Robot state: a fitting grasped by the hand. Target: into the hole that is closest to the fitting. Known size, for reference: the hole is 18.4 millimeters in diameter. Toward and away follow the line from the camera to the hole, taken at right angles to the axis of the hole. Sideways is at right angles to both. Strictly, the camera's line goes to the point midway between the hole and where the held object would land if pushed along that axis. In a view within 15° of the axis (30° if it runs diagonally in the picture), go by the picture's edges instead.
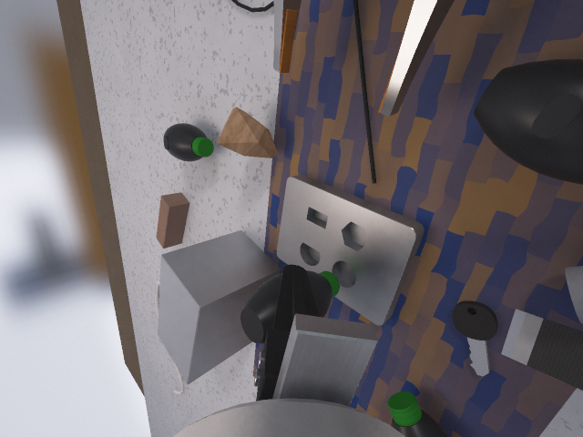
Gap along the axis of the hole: 9 mm
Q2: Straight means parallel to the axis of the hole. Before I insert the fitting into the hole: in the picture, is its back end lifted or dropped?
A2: Lifted
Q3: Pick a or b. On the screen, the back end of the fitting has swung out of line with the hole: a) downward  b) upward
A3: b
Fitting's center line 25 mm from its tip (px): [303, 297]
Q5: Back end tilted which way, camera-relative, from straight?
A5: Toward the camera.
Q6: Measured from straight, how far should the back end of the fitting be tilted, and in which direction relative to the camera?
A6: 2°, away from the camera
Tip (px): [329, 283]
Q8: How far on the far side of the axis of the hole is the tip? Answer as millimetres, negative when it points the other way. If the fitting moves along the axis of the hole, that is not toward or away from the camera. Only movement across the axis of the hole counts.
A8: 6
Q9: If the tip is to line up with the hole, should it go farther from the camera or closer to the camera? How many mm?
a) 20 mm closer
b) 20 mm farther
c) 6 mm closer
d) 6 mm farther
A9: c
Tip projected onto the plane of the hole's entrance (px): [337, 277]
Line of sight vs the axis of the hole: 41°
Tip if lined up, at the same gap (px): [335, 279]
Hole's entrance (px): [343, 274]
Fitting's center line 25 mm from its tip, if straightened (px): [303, 299]
